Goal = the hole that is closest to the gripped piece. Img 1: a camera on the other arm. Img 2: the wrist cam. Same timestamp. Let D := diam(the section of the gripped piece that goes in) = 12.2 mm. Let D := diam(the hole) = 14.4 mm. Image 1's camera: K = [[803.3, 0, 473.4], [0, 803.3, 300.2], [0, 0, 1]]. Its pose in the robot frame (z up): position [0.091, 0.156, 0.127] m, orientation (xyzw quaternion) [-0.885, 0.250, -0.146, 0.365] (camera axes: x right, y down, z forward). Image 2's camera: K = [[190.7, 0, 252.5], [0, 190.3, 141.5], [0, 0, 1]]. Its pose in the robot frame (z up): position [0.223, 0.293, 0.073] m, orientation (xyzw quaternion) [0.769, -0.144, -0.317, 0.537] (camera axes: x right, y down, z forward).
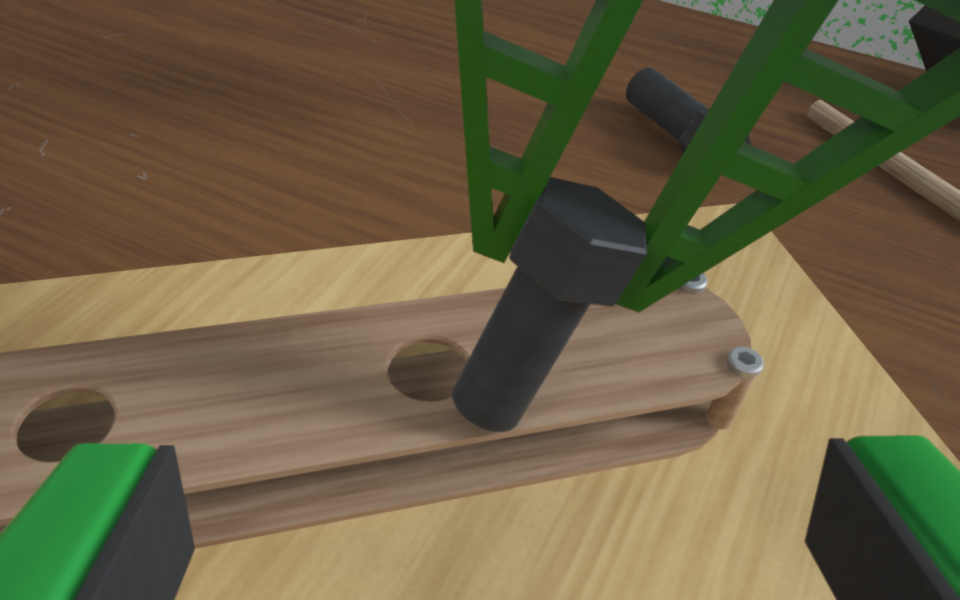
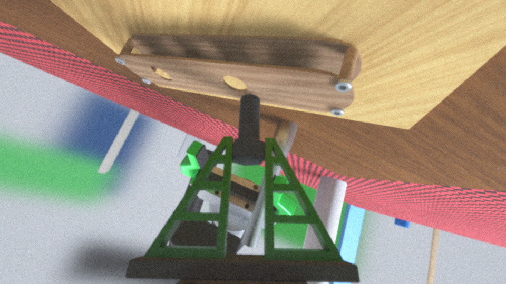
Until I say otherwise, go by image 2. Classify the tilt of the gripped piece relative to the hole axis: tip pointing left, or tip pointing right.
left

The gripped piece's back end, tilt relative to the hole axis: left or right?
right

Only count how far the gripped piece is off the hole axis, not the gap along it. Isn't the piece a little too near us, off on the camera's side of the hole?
No

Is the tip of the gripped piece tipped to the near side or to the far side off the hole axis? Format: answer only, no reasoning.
far side

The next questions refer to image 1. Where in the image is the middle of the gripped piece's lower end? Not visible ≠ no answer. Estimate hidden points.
(486, 404)

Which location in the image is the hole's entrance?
(429, 367)

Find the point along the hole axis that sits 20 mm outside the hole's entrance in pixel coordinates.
(434, 282)

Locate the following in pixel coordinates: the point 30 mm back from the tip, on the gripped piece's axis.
(567, 259)

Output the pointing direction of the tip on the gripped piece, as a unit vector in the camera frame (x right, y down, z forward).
[-0.38, 0.76, 0.52]

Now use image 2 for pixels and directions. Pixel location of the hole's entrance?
(234, 84)

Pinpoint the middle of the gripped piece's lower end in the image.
(250, 100)

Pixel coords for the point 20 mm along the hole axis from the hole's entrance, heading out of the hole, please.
(221, 115)

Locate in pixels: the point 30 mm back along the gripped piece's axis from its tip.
(248, 146)

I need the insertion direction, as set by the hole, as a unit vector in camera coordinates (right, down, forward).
[0.33, -0.92, 0.22]

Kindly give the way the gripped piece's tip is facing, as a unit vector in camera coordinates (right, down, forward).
[0.02, -0.92, 0.40]

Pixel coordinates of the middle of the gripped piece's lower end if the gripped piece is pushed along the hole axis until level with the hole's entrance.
(251, 97)

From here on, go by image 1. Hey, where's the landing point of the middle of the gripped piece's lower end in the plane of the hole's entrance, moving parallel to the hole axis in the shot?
(485, 412)

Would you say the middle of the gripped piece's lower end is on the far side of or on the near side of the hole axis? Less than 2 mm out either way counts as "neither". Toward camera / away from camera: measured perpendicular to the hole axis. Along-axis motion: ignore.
near side

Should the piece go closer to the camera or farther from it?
Farther
